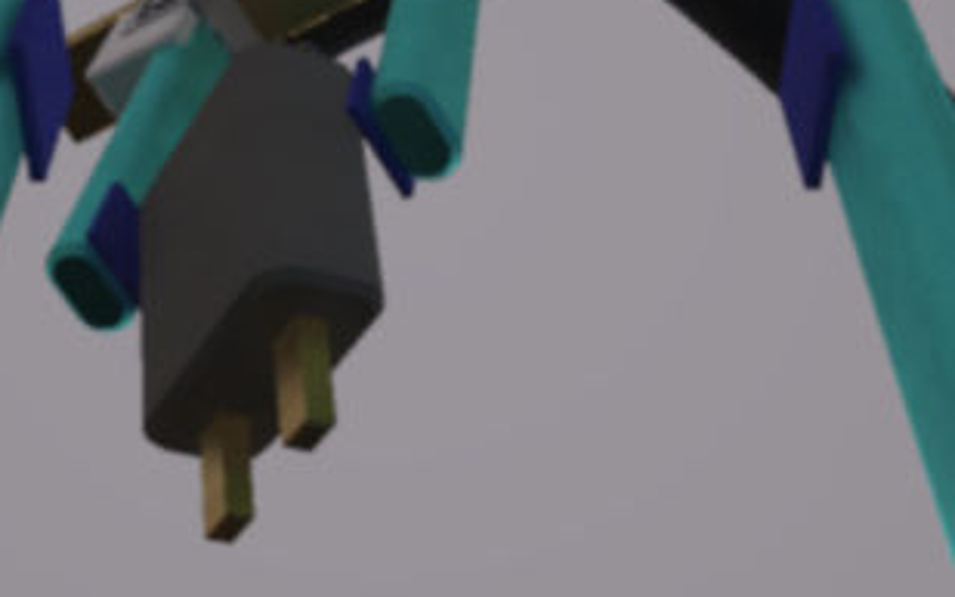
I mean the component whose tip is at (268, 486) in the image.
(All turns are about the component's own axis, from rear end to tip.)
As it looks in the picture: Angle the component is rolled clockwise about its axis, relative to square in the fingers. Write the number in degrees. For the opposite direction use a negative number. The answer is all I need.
-31
